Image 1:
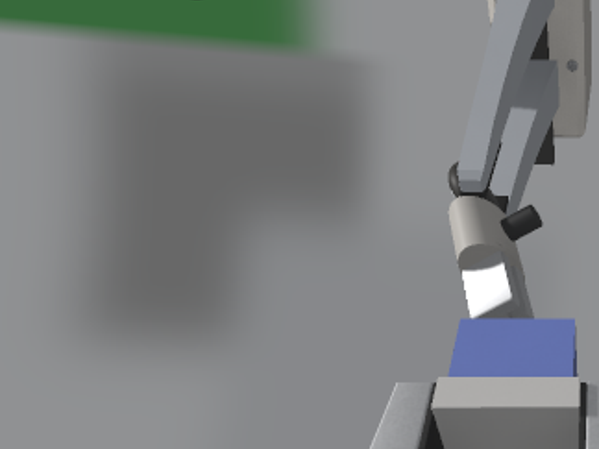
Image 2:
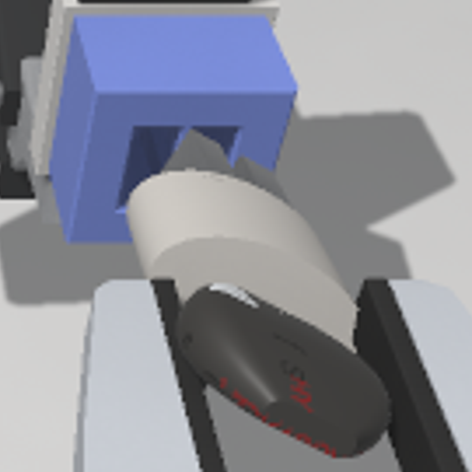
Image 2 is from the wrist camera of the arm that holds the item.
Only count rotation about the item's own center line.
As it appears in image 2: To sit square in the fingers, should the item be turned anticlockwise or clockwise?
Anticlockwise
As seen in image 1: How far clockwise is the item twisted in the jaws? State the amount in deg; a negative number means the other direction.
-26
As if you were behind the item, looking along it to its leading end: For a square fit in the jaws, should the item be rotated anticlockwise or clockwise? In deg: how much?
Anticlockwise, 26°
